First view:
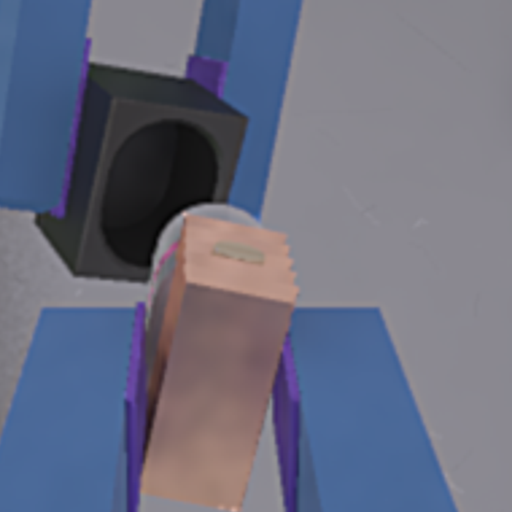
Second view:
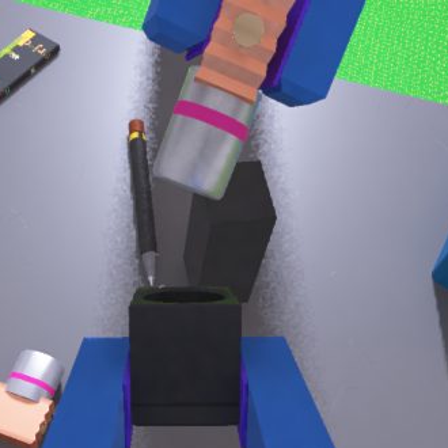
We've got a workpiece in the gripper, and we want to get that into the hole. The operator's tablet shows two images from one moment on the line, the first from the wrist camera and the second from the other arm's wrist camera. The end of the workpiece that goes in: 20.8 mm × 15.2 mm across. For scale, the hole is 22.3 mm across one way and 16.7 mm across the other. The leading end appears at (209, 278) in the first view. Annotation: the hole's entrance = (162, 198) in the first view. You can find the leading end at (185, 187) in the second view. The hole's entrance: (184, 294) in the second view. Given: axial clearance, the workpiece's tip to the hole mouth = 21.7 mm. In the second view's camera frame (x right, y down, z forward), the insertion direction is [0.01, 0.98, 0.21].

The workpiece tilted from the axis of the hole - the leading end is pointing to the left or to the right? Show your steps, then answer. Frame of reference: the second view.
Leading end at (185, 187)
30 mm back along its center line: (241, 40)
If it were straight, that would be at (185, 29)
The difference has a component of 56.2 px to the right
At about 5.11 px/mm, that's 56.2 / 5.11 = 11.0 mm
Its back end leans asin(11.0 / 30) = 22° that way, so its leading end points to the left
Answer: Left
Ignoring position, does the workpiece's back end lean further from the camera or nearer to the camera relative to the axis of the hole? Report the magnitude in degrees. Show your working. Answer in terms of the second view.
If it were straight, the workpiece would be seen about 91° from end-on
It's seen about 92° from end-on
Its back end leans 92 - 91 = 1° further from the camera, so its leading end points nearer to the camera
Answer: Further, 1°
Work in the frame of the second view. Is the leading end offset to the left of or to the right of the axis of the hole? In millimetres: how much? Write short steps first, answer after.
Leading end at (185, 187), hole at (184, 294)
Gap along the axis ≈ 21.7 mm
Pushed straight in, it lands at (185, 292)
Its miss has a component of 1.5 px to the right
Scale that way ≈ 4.78 px/mm
Offset = 1.5 / 4.78 = 0.3 mm
Answer: Right, 0.3 mm
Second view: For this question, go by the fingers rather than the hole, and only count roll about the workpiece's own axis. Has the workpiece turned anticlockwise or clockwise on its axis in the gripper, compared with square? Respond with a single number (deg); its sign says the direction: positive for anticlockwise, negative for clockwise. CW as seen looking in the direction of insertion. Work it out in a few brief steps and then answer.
Across its leading end, its midline runs from (152, 173) to (218, 200)
Square in the fingers, that would run from (153, 173) to (216, 199)
So it's rolled about 12° clockwise
Answer: -12
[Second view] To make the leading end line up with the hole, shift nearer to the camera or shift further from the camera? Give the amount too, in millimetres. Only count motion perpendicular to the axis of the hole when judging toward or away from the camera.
Nearer, 3.6 mm
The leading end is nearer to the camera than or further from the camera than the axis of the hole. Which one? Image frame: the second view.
Further
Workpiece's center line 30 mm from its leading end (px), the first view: (212, 368)
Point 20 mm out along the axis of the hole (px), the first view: (213, 248)
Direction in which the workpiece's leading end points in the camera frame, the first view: [0.03, -0.36, 0.93]
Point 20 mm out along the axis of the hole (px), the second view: (184, 195)
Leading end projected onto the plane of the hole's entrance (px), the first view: (154, 222)
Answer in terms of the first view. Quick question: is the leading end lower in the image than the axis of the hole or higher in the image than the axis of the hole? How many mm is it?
Lower, 3.4 mm
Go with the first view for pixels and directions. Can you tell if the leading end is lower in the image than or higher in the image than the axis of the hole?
Lower
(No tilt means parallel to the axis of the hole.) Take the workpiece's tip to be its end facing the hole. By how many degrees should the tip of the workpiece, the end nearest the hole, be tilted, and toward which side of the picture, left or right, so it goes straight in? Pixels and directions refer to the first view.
21° to the left
